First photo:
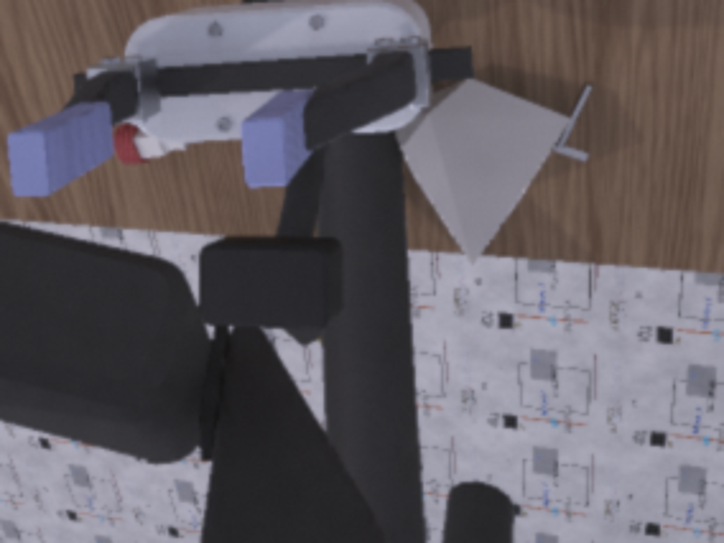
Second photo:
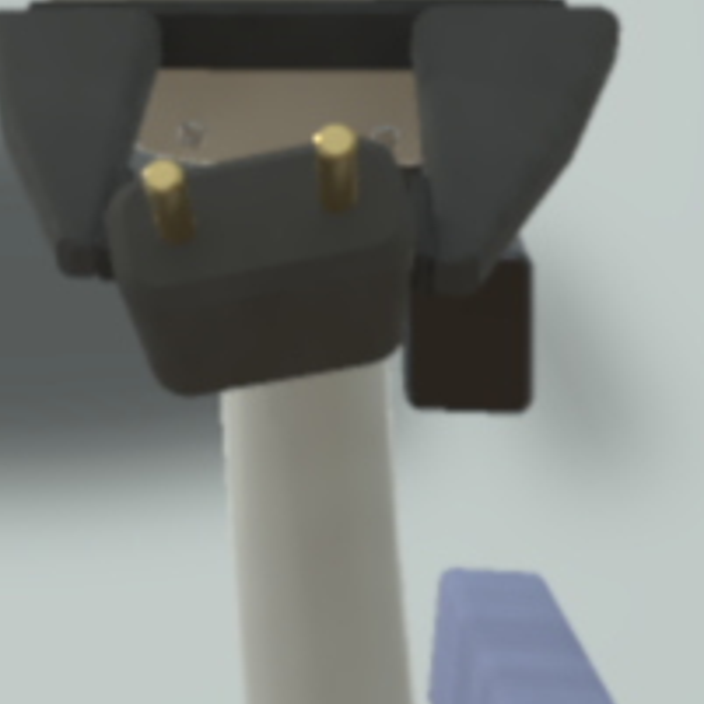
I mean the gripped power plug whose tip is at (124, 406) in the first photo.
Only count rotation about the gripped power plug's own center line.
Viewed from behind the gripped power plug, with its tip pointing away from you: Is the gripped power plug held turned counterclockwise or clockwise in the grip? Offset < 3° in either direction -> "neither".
clockwise

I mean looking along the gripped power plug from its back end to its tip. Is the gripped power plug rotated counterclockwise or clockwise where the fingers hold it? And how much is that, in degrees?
clockwise, 14°

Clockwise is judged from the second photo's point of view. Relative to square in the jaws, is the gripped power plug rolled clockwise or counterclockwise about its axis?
counterclockwise

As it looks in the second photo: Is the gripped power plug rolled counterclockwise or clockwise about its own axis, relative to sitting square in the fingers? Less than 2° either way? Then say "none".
counterclockwise

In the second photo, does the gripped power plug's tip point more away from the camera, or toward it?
toward
